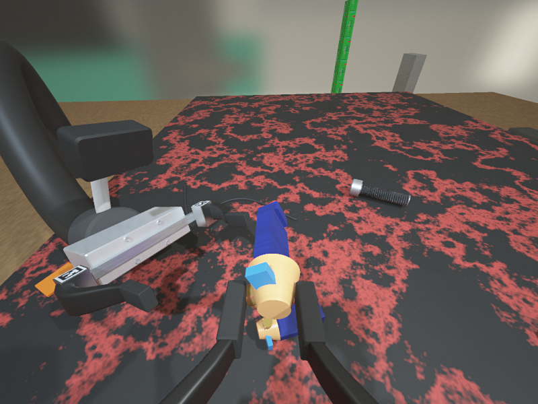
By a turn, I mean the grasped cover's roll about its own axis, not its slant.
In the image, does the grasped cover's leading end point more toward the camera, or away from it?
Away
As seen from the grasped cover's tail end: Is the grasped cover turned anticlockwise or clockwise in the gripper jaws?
Anticlockwise
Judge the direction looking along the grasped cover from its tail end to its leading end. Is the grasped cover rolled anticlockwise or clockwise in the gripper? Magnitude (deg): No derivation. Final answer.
26° anticlockwise
